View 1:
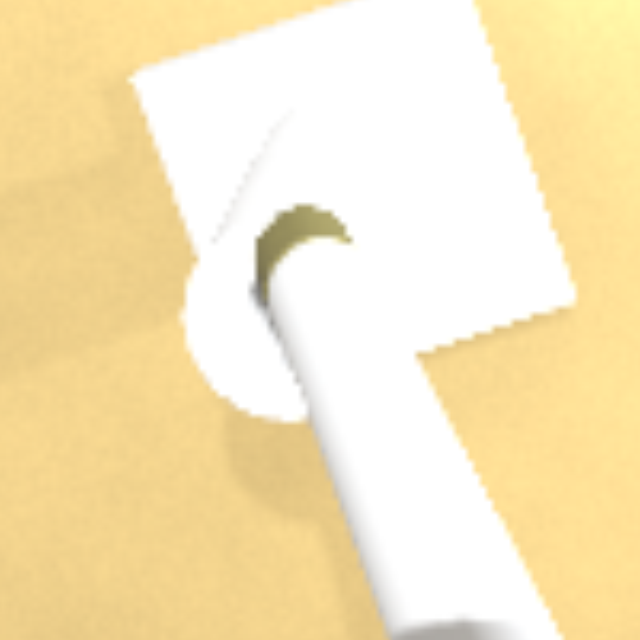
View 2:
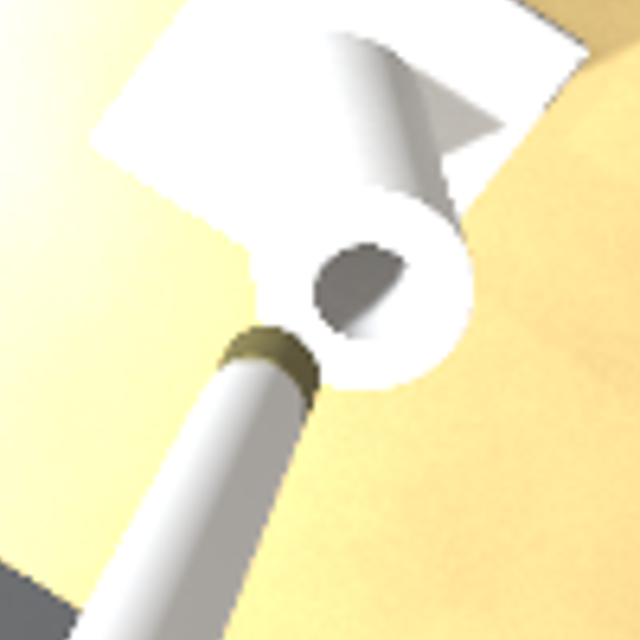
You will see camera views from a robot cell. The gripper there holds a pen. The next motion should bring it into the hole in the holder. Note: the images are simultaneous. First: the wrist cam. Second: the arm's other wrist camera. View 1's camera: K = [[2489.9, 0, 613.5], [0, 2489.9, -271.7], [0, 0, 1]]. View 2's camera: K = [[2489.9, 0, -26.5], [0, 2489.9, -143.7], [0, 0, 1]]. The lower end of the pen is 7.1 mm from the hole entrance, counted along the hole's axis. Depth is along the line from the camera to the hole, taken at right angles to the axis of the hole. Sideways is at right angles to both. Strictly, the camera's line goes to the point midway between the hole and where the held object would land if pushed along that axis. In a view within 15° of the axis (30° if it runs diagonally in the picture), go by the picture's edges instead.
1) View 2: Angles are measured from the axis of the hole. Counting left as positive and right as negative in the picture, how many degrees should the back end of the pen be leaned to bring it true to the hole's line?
-8°

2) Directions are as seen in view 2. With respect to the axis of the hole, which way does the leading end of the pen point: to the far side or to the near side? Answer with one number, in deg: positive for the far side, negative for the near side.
12

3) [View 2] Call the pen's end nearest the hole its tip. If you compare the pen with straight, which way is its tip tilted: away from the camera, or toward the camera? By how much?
Away from the camera, 12 degrees

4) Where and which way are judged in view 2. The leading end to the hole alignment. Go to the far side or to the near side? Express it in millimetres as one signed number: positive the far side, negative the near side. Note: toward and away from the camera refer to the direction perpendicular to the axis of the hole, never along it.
-2.0

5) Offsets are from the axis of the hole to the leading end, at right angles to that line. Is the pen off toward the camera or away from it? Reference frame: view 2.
away

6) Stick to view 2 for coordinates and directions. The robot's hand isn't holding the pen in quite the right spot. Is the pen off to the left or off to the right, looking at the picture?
It's off to the left.

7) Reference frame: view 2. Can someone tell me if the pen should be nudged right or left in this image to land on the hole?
It should be nudged right.
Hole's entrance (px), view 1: (290, 319)
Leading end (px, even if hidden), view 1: (302, 250)
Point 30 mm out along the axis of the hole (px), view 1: (231, 474)
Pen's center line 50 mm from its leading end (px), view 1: (410, 498)
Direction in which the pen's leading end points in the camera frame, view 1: [-0.24, -0.07, 0.97]
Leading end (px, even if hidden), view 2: (272, 370)
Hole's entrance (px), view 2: (365, 292)
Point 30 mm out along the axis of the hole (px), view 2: (401, 487)
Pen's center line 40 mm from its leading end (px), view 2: (185, 558)
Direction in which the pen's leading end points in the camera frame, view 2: [0.24, -0.08, 0.97]
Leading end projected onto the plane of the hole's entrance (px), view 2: (268, 328)
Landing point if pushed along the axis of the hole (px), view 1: (313, 222)

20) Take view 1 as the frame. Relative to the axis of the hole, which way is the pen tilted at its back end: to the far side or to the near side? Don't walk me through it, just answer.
Near side

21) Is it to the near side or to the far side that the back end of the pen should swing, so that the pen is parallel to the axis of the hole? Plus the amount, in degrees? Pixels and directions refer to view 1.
Far side, 7 degrees
